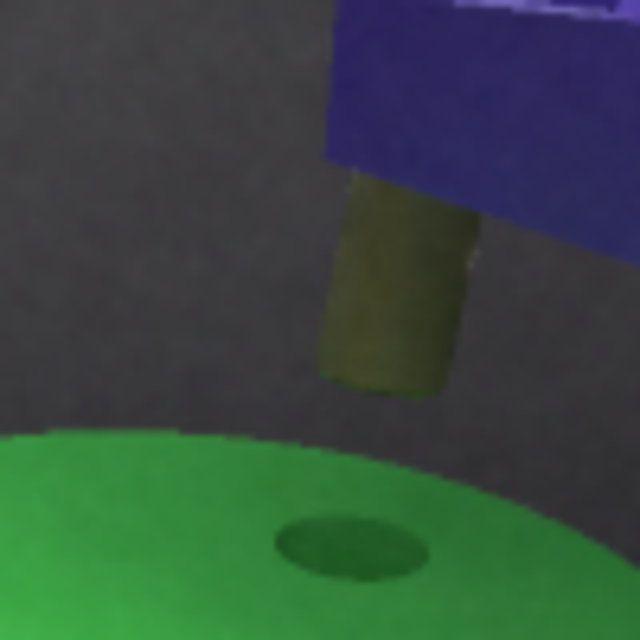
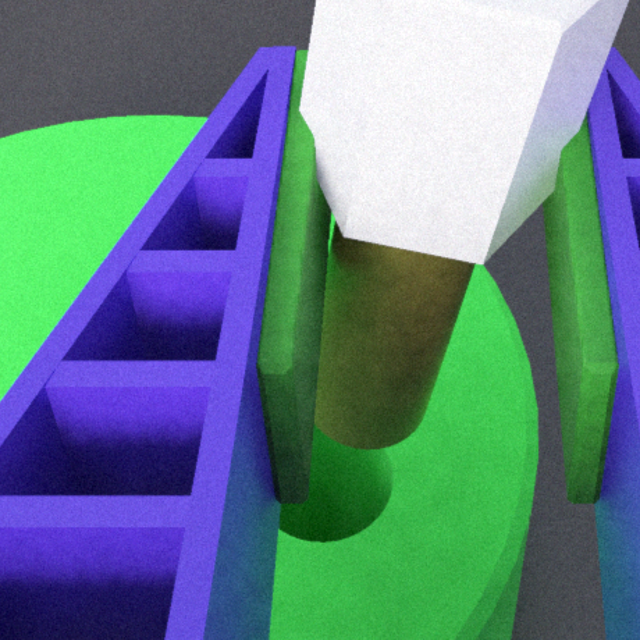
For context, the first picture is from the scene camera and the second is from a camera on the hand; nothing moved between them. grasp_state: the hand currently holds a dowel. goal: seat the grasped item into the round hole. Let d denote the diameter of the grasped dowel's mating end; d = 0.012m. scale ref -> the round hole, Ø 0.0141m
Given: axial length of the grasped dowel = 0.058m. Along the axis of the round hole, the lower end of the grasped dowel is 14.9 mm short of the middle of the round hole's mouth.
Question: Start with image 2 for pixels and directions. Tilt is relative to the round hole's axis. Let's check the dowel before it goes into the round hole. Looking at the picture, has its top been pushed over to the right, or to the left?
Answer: Right
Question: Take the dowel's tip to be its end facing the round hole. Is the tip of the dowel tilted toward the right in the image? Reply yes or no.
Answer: no
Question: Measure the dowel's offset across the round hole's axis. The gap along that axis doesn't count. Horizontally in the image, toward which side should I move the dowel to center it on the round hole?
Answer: The left.
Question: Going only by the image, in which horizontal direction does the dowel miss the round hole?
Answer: Rightward
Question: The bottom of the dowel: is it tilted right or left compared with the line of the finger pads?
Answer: left
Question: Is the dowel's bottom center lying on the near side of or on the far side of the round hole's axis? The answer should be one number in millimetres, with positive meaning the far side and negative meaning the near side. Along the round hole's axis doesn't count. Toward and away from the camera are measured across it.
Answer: -0.5
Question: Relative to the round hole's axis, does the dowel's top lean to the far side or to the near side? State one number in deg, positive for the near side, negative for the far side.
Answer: 5
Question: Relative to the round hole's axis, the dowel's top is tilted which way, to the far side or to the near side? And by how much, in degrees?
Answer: near side, 5 degrees
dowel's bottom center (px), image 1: (379, 379)
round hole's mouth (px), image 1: (351, 547)
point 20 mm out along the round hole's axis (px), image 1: (374, 342)
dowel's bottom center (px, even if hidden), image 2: (364, 395)
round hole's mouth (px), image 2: (324, 479)
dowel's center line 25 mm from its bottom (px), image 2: (407, 235)
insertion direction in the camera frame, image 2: [-0.04, 0.74, 0.67]
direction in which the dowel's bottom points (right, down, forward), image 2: [-0.18, 0.68, 0.71]
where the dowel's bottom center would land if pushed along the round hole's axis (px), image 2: (364, 481)
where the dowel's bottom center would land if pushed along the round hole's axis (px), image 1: (362, 530)
